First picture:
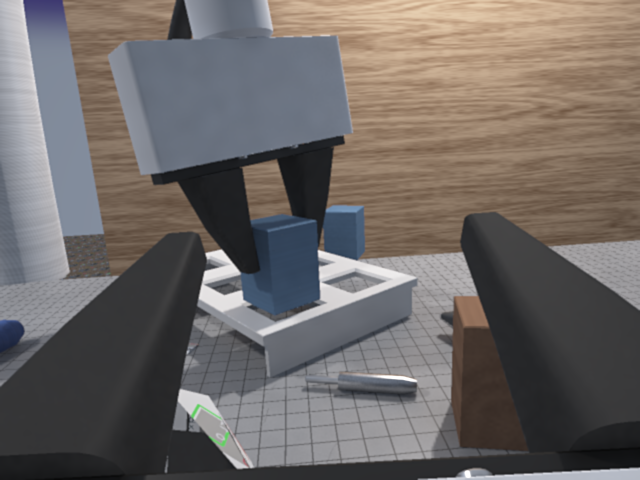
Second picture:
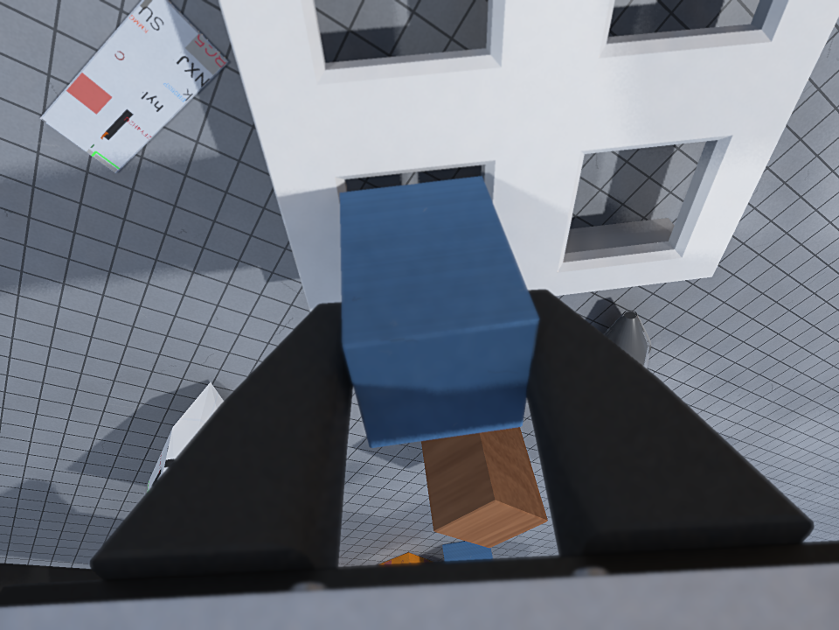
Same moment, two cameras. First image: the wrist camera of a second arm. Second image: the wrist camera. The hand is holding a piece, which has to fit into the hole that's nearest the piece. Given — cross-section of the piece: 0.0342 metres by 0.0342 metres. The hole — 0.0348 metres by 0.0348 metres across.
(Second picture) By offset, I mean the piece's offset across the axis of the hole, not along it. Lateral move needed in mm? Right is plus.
1.3 mm

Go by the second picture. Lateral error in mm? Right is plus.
-1.3 mm

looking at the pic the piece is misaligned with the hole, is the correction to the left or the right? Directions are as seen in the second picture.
to the right
